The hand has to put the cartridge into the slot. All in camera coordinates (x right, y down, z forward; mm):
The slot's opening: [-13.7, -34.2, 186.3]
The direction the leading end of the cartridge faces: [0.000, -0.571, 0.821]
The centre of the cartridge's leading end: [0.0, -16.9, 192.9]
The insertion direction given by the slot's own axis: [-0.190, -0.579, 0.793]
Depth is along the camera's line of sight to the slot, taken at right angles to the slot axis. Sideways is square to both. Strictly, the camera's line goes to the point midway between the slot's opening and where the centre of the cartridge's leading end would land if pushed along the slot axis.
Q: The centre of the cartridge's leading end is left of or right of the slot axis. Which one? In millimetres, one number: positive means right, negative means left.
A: 7
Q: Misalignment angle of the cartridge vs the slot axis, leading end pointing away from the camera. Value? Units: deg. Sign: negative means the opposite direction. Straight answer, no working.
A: 4
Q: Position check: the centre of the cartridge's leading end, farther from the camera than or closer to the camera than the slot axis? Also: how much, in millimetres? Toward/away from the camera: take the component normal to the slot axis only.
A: 20 mm farther
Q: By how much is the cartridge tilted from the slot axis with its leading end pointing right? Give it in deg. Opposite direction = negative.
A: 10
